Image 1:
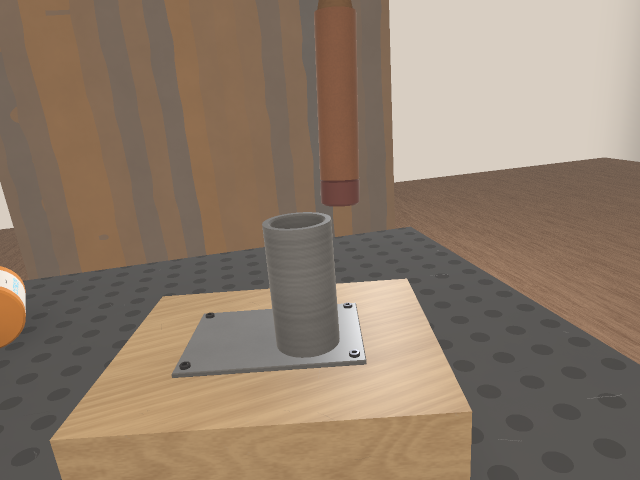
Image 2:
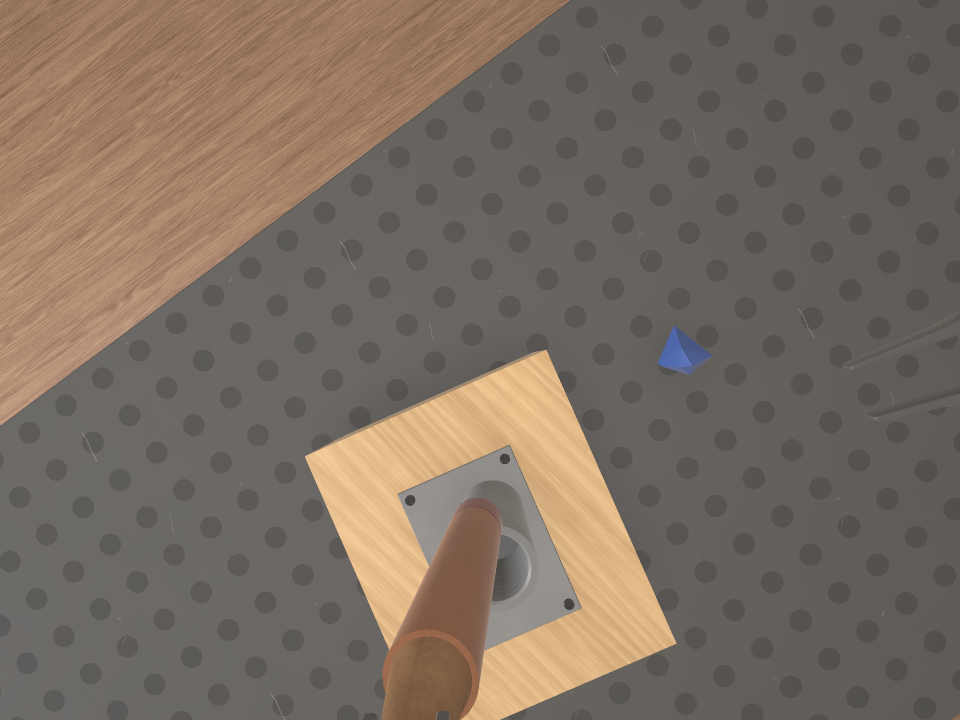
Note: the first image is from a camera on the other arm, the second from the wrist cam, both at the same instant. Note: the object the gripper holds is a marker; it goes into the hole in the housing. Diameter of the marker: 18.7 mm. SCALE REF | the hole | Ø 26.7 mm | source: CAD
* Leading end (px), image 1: (340, 203)
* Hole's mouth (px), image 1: (296, 220)
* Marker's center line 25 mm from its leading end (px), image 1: (338, 151)
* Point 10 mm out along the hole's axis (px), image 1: (294, 200)
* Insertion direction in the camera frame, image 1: [0.08, 0.95, 0.31]
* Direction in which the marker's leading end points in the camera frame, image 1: [0.04, 0.97, 0.23]
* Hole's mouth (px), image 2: (495, 568)
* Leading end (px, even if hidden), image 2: (477, 521)
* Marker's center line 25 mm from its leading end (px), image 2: (469, 548)
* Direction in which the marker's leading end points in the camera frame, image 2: [0.10, 0.01, 0.99]
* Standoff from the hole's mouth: 7.3 mm
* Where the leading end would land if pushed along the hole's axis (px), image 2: (478, 514)
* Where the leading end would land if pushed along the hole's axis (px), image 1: (341, 218)

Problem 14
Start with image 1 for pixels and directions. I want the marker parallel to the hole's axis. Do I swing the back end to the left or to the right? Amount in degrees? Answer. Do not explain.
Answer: Left, 2.3°

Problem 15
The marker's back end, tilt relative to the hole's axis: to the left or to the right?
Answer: Right

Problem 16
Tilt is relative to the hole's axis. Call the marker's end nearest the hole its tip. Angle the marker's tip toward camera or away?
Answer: away

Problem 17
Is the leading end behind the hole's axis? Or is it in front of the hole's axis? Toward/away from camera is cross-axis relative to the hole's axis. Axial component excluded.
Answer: In front

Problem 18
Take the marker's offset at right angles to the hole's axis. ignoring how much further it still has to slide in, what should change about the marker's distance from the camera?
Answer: make it farther

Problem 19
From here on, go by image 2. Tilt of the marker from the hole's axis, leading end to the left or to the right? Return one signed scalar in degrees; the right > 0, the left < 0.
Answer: 5.0
